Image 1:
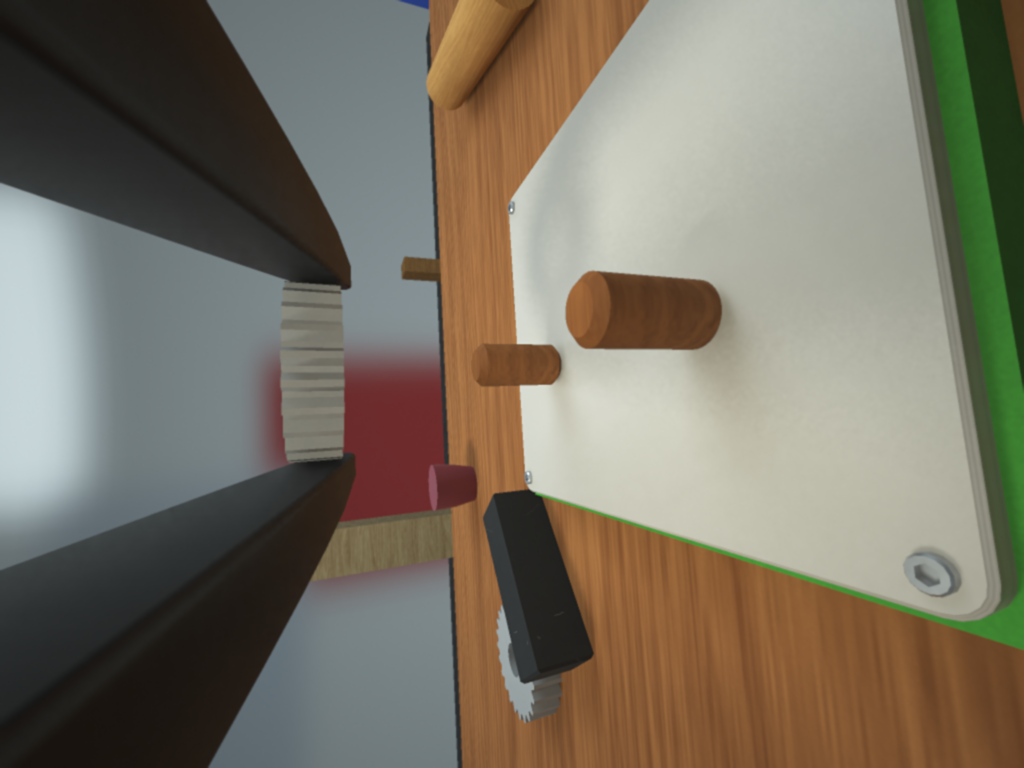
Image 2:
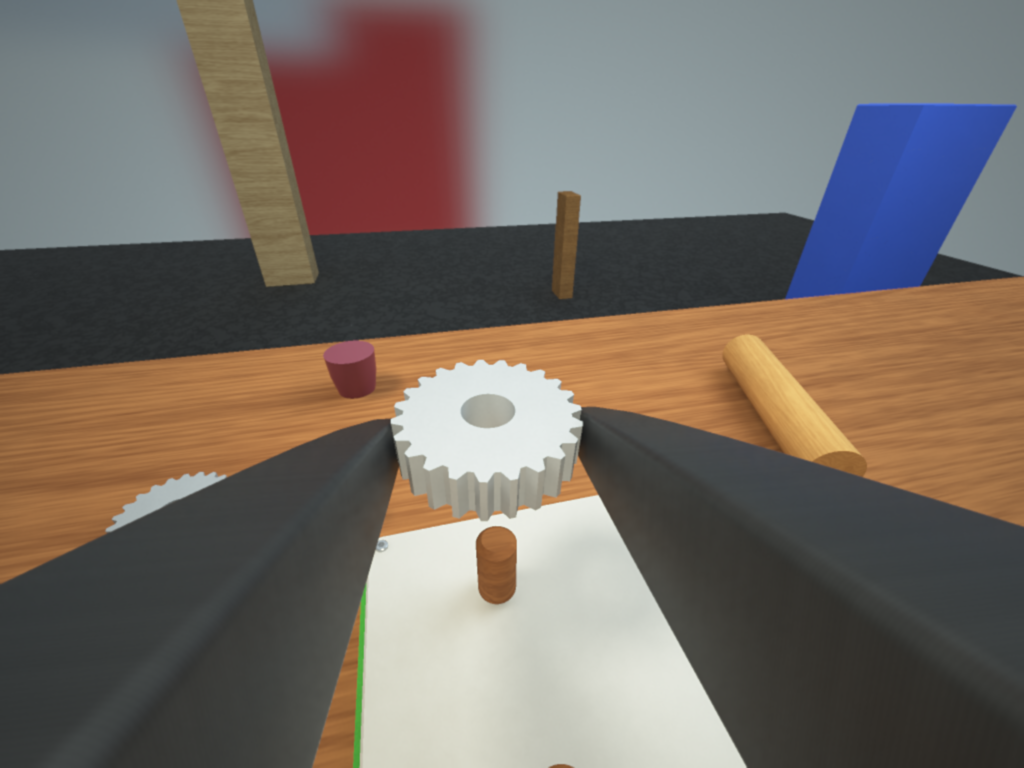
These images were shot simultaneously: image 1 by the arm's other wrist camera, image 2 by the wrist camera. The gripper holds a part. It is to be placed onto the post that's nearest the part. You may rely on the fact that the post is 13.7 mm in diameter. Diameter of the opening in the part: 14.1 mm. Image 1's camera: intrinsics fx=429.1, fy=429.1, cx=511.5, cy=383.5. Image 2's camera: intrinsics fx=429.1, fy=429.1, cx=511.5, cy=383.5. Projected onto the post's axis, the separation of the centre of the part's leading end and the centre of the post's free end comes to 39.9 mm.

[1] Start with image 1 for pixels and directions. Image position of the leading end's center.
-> (340, 372)
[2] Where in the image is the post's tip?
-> (475, 365)
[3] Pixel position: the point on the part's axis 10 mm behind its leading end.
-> (300, 372)
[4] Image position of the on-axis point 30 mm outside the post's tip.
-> (376, 366)
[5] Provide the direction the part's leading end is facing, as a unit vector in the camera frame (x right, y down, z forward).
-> [0.91, -0.01, 0.40]
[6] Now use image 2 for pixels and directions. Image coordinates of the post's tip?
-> (496, 538)
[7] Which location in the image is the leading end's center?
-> (488, 447)
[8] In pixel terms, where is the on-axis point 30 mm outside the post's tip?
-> (494, 471)
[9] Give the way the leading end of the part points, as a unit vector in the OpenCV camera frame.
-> [-0.02, 0.81, 0.58]
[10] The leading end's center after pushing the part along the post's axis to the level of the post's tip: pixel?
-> (491, 541)
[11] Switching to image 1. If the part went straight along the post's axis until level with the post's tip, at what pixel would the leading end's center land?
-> (476, 370)
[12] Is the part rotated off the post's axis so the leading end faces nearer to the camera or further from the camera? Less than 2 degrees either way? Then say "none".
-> Further
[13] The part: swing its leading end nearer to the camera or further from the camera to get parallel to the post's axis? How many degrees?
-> 3 degrees nearer
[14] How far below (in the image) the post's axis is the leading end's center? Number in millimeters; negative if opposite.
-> 1.7
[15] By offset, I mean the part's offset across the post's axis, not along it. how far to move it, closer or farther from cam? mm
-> farther, 0.7 mm
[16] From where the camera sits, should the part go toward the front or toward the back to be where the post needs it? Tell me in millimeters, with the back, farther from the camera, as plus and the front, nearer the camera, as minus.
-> +0.7 mm
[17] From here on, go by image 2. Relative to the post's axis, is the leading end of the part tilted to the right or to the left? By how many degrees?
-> 1 degree left
